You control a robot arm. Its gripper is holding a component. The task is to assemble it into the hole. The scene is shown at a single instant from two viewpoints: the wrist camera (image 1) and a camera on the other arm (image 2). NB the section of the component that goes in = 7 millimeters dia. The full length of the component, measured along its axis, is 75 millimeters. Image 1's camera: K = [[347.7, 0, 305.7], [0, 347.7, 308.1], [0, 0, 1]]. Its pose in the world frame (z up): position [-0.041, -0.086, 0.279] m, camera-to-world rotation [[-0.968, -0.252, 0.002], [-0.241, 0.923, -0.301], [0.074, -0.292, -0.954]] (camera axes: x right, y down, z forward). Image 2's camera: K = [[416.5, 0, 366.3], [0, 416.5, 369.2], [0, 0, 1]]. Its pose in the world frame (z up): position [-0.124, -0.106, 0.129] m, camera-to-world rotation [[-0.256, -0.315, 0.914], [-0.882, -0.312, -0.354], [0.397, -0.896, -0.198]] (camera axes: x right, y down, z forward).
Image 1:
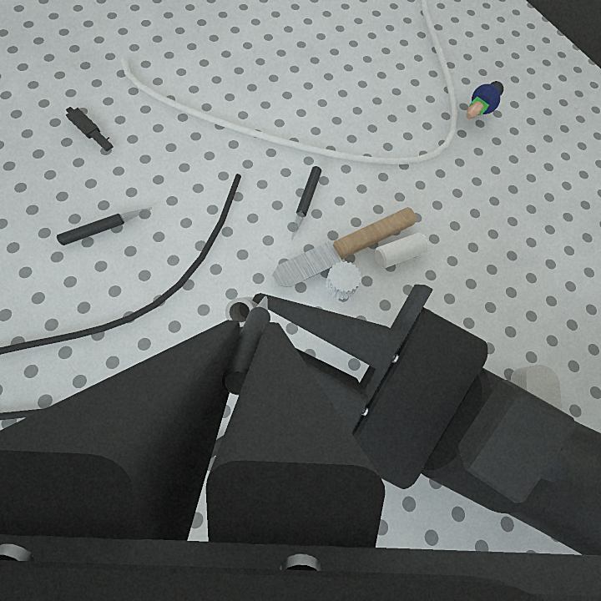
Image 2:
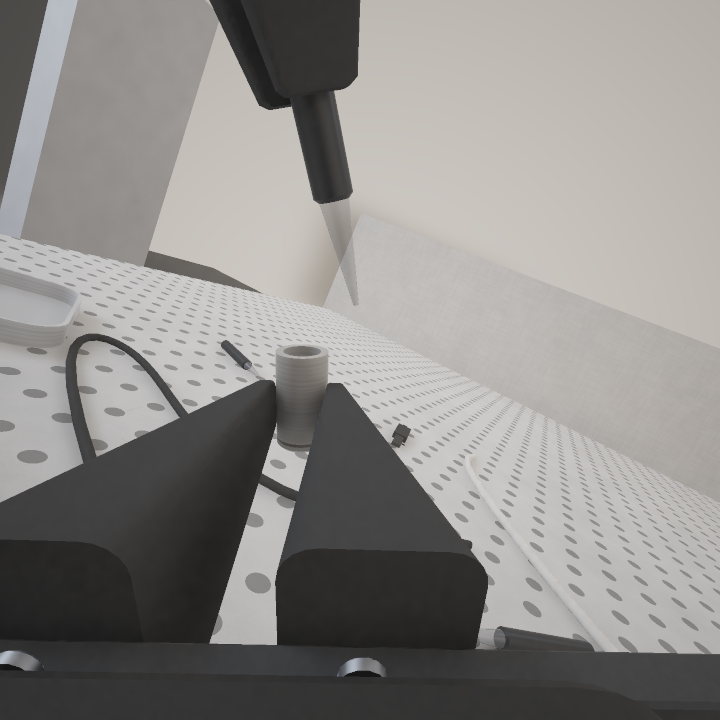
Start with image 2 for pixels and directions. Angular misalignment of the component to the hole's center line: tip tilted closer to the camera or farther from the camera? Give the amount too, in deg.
farther, 8.4°
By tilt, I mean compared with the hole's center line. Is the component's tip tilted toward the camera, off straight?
No.
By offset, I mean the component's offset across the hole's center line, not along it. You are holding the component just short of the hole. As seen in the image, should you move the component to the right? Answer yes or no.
No
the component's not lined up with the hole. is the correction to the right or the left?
to the left
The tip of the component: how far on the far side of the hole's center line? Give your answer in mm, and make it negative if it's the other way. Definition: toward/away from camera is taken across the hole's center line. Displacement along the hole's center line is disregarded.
-11.0
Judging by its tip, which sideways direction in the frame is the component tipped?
Right
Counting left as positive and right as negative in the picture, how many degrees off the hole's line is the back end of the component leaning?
14.4°
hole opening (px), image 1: (239, 312)
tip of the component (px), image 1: (265, 297)
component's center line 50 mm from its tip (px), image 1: (250, 343)
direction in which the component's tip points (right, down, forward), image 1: [-0.01, -0.34, 0.94]
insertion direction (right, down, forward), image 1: [0.02, -0.06, 1.00]
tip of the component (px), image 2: (356, 304)
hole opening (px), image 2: (302, 351)
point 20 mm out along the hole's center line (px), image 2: (302, 280)
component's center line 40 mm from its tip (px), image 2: (318, 125)
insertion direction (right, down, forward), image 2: [-0.05, 0.95, 0.31]
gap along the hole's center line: 15.7 mm
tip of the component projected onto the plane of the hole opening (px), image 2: (353, 363)
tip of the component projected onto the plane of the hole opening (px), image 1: (269, 296)
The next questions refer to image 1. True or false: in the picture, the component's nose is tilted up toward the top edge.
True
